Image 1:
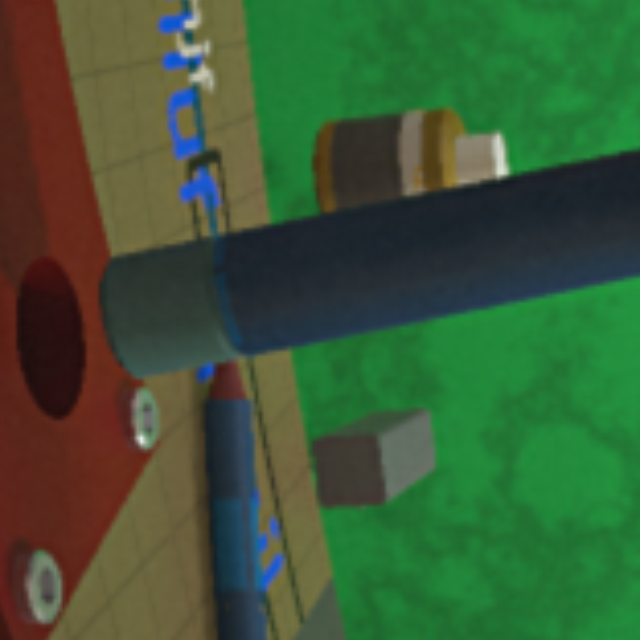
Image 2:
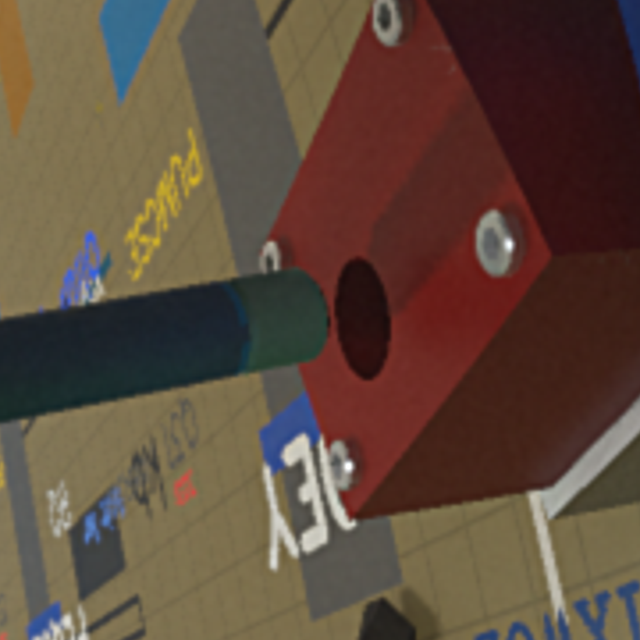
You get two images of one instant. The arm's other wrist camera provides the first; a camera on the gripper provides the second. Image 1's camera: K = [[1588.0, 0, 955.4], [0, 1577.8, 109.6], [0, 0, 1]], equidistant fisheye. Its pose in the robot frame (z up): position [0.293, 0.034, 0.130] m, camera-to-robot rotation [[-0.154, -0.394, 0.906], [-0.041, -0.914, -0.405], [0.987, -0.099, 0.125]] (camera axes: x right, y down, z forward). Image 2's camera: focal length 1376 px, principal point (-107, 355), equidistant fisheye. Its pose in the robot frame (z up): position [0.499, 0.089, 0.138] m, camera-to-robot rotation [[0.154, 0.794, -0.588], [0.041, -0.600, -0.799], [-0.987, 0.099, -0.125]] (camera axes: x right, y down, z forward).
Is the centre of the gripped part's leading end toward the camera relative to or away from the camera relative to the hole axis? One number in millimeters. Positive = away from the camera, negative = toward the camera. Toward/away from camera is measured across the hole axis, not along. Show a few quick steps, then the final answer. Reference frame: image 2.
Image 2: leading end at (308, 313), hole at (361, 318)
Image 1: leading end at (117, 319), hole at (52, 337)
Let g be the gap along the axis, d the offset away from image 2's camera, and s the offset downward in image 2
s ≈ -1.3 mm
In image 2 it looks 6.2 mm out along the axis: 0.89 g + 0.45 d = 6.2
In image 1 it looks -1.2 mm across the axis (down is positive): 0.99 d + 0.12 s = -1.2
Solving: g = 7.5 mm, d = -1.1 mm
Answer: -1.1
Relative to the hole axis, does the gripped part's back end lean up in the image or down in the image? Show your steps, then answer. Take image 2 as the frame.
Leading end at (308, 313)
30 mm back along its center line: (75, 357)
If it were straight, that would be at (63, 337)
The difference has a component of 20.3 px down in the image
At about 9.12 px/mm, that's 20.3 / 9.12 = 2.2 mm
Its back end leans asin(2.2 / 30) = 4° that way, so its leading end points up in the image
Answer: Down
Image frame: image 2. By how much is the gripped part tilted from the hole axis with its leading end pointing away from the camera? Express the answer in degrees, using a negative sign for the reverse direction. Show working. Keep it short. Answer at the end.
If it were straight, the gripped part would be seen about 65° from end-on
It's seen about 59° from end-on
Its back end leans 65 - 59 = 6° toward the camera, so its leading end points away from the camera
Answer: 6
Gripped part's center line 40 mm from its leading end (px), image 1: (544, 232)
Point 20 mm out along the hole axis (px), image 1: (250, 322)
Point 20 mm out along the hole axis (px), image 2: (207, 334)
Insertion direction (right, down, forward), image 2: [0.99, -0.10, 0.12]
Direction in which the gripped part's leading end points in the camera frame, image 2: [0.96, -0.17, 0.24]
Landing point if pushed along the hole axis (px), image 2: (364, 307)
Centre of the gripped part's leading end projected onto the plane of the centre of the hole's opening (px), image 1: (45, 324)
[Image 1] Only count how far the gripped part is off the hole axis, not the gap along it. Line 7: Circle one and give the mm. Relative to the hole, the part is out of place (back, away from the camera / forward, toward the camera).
Forward, toward the camera, 1.2 mm
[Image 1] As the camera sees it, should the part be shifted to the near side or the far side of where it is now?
the far side
